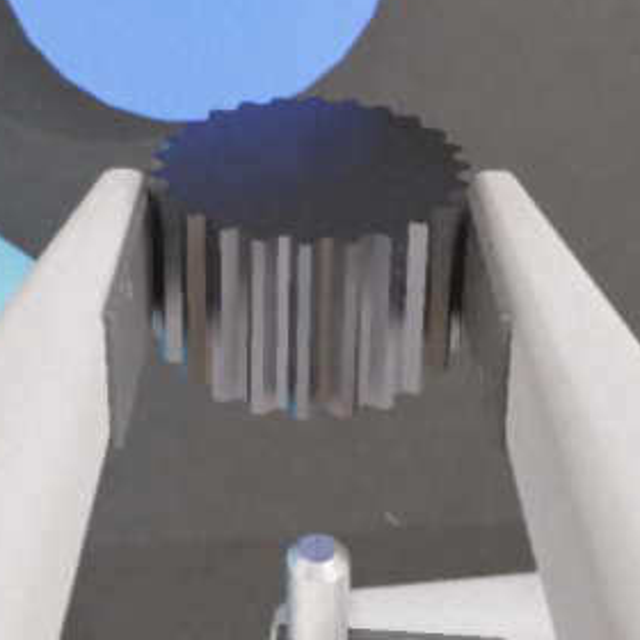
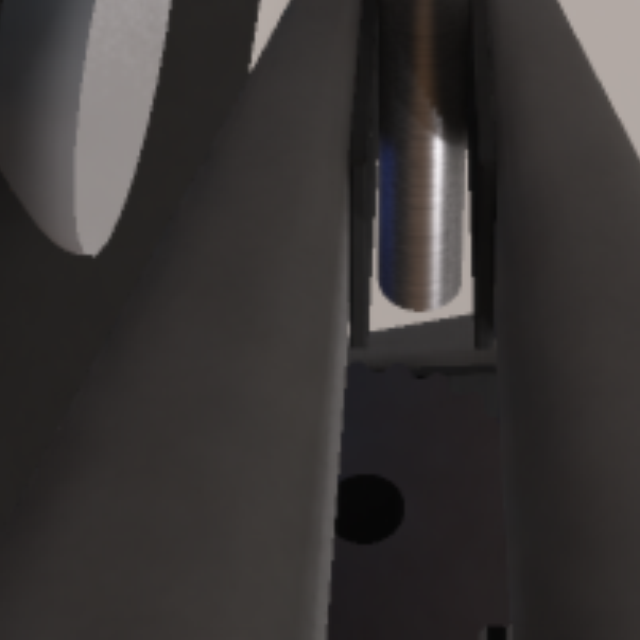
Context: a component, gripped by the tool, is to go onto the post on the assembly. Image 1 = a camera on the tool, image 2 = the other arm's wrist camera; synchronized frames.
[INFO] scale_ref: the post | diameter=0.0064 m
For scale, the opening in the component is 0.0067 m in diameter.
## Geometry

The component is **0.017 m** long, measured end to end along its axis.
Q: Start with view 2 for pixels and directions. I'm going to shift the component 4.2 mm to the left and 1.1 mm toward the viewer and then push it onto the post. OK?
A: Not yet. That move goes the wrong way. Move the component 4.2 mm to the right and 1.1 mm toward the viewer. Then push it straight on.
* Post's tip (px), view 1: (318, 548)
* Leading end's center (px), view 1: (307, 315)
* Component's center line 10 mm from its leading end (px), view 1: (309, 227)
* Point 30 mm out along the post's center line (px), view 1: (320, 295)
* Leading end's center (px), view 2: (364, 508)
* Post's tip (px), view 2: (419, 291)
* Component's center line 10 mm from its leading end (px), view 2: (365, 591)
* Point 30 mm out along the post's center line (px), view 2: (415, 562)
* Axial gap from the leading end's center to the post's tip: 24.9 mm
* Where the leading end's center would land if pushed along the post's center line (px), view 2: (364, 280)
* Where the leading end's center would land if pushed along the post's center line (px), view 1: (306, 517)

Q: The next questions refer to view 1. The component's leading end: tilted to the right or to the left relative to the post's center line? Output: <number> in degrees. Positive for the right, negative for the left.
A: -1

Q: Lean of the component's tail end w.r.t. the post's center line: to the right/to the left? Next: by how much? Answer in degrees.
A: Right, 1 deg
